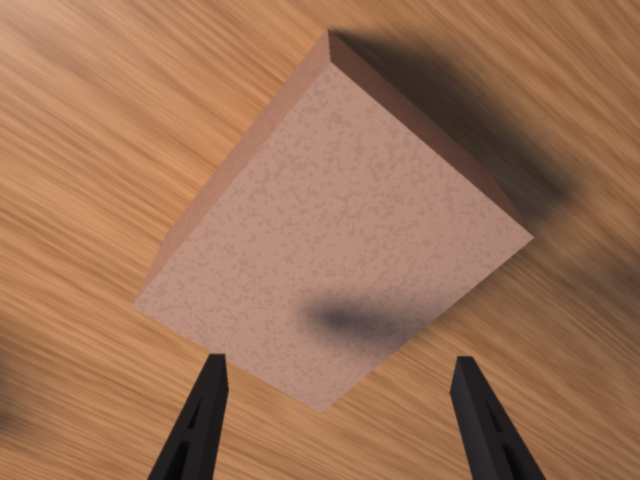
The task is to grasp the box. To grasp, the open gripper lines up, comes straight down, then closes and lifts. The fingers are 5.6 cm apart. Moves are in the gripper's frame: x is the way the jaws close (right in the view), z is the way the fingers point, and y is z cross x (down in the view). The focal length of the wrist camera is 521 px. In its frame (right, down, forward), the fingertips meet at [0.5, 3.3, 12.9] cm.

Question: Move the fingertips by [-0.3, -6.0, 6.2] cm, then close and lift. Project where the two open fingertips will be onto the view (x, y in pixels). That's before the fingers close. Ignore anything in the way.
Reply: [234, 64] and [427, 68]

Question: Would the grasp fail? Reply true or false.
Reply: true

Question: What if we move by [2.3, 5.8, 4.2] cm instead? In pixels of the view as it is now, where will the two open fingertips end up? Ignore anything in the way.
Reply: [315, 401] and [464, 402]

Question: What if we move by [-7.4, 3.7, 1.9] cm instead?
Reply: [7, 411] and [187, 413]

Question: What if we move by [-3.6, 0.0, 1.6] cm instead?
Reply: [101, 328] and [307, 331]

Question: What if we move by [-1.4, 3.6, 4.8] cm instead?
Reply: [214, 345] and [369, 347]

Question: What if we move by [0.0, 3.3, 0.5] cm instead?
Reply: [239, 440] and [433, 441]
